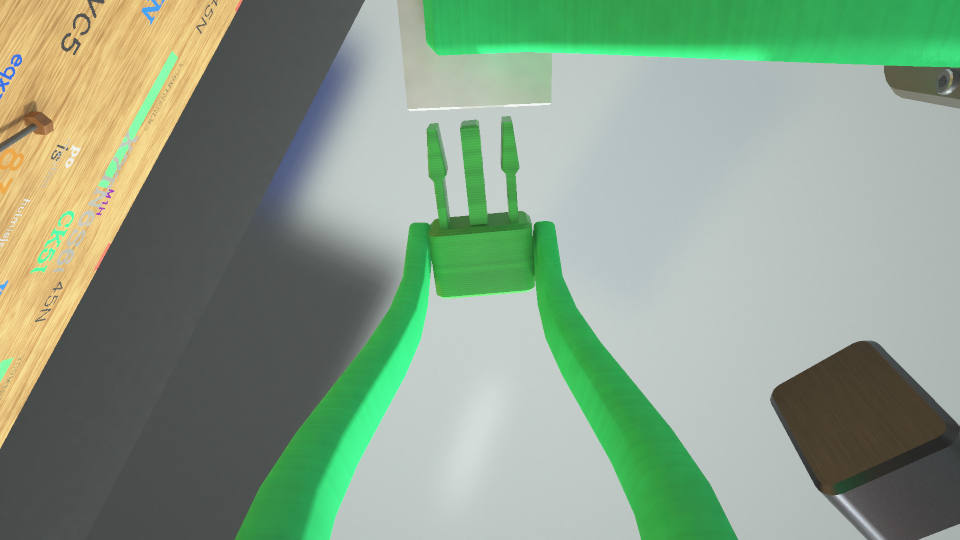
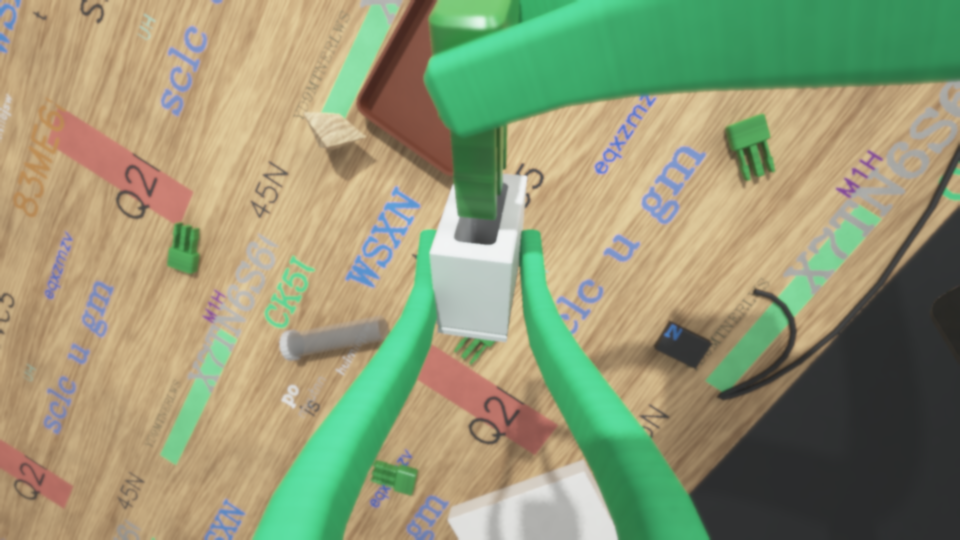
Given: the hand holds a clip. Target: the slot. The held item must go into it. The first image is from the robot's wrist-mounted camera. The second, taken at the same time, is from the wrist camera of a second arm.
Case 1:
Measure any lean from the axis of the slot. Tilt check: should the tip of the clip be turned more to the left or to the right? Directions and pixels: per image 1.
right

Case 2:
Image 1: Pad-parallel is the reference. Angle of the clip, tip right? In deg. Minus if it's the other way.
-5

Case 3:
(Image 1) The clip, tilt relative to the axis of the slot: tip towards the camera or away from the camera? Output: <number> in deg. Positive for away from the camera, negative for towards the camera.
-1

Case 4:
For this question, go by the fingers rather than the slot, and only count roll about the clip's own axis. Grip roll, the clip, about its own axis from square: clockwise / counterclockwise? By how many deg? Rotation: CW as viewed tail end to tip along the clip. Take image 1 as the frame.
0°

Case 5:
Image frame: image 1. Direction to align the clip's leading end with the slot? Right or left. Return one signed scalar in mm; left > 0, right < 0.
-2.2

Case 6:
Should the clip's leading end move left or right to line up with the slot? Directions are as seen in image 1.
Right
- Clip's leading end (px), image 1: [469, 122]
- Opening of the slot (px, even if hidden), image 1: [479, 103]
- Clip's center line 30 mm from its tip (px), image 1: [482, 252]
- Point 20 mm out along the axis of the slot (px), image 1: [483, 196]
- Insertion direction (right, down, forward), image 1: [-0.04, -0.91, -0.41]
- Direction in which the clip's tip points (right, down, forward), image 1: [-0.09, -0.90, -0.42]
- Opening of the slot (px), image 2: [482, 210]
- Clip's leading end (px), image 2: [483, 189]
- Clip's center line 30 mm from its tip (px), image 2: [479, 46]
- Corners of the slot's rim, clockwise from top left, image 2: [470, 178], [509, 182], [495, 246], [451, 241]
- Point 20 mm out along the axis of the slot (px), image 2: [482, 124]
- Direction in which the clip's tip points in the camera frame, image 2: [0.03, 0.66, 0.75]
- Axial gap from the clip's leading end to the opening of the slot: 3.8 mm
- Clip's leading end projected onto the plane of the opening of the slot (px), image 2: [483, 203]
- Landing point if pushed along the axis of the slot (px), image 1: [468, 103]
